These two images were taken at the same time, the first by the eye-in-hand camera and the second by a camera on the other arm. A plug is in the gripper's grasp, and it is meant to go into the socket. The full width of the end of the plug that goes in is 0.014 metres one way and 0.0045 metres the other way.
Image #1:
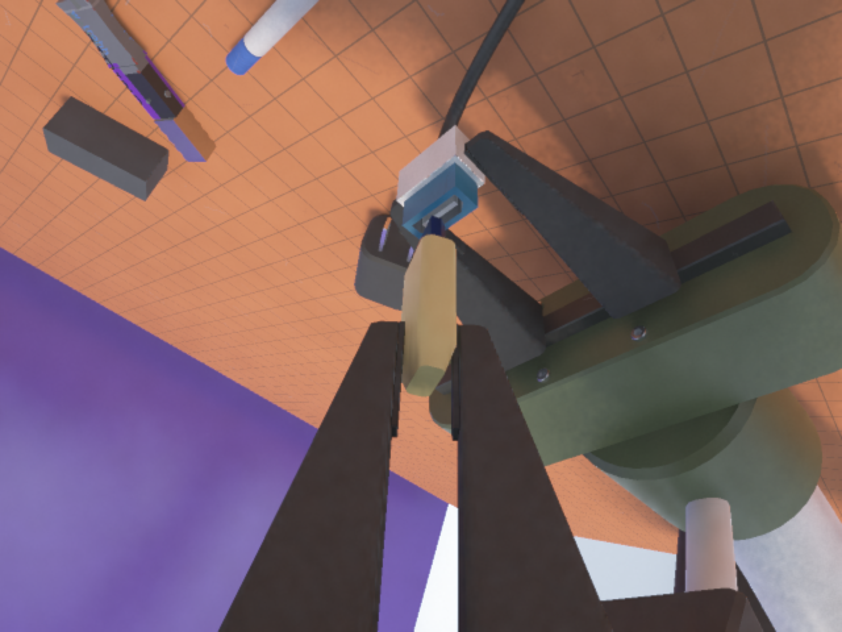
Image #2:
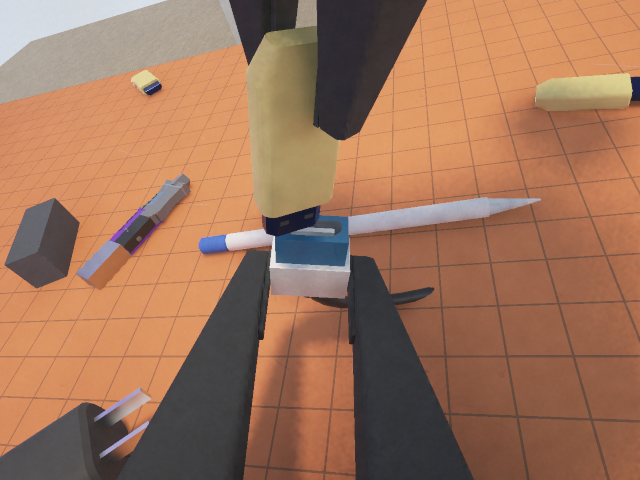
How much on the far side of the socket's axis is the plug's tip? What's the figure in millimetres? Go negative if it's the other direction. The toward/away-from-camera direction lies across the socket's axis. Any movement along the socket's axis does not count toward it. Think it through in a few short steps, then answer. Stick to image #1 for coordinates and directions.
Image #1: leading end at [430, 237], socket at [439, 216]
Image #2: leading end at [292, 225], socket at [312, 227]
Let g be the gap along the axis, d the offset away from image #1's camera, and s the offset to the right in image #1
s ≈ -2.3 mm
In image #1 it looks 5.3 mm out along the axis: 0.63 g + 0.77 d + 0.01 s = 5.3
In image #2 it looks 0.3 mm out along the axis: 0.65 g - 0.56 d - 0.51 s = 0.3
Solving: g = 2.7 mm, d = 4.7 mm
Answer: 4.7
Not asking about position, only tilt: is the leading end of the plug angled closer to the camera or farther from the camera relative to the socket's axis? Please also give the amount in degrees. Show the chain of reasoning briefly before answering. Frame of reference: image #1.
If it were straight, the plug would be seen about 41° from end-on
It's seen about 40° from end-on
Its rear end leans 41 - 40 = 1° closer to the camera, so its leading end points farther from the camera
Answer: farther, 1°
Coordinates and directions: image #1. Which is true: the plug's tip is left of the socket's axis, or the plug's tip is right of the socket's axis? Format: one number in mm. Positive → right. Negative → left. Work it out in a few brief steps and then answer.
Leading end at [430, 237], socket at [439, 216]
Gap along the axis ≈ 2.6 mm
Pushed straight in, it lands at [430, 230]
Its miss has a component of 8.8 px left
Scale that way ≈ 3.87 px/mm
Offset = 8.8 / 3.87 = 2.3 mm
Answer: -2.3
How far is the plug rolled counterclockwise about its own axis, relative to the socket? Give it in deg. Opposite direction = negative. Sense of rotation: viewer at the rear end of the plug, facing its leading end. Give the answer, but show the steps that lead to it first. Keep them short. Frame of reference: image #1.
Across its leading end, its midline runs from [421, 235] to [438, 239]
Matched to the socket, that would run from [424, 232] to [436, 242]
So it's rolled about 27° counterclockwise
Answer: 27
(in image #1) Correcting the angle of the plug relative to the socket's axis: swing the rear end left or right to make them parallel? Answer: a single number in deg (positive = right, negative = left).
0
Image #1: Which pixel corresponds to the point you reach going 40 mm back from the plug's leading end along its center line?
[425, 360]
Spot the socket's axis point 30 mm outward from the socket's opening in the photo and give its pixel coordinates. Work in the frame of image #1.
[438, 304]
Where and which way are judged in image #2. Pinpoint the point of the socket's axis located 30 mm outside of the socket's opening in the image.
[319, 127]
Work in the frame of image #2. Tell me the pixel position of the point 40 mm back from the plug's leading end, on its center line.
[298, 67]
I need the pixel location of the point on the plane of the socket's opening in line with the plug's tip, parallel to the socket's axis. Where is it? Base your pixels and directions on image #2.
[292, 232]
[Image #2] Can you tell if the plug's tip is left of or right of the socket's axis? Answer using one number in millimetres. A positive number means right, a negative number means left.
-5.0
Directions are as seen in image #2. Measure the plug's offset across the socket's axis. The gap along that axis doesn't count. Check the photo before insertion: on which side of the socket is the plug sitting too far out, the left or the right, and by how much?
The left, 5.0 mm
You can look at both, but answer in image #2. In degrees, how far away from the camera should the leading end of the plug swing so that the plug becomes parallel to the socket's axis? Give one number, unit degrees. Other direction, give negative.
1
